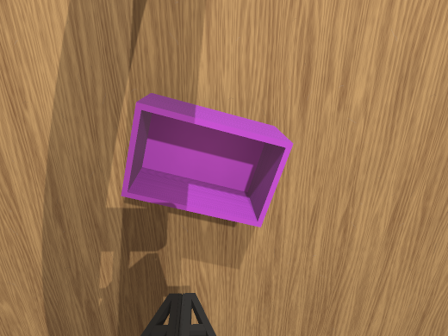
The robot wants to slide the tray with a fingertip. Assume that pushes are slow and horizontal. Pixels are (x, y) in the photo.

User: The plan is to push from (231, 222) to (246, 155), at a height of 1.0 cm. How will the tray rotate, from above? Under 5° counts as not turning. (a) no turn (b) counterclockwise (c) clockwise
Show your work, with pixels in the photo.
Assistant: In the photo, it goes mostly up.
The center of mass is at (204, 156). Projected to the push's height, it's at (204, 151).
The push's line passes right of the center of mass.
Pushing up, right of the center of mass, turns it counterclockwise.
Answer: b
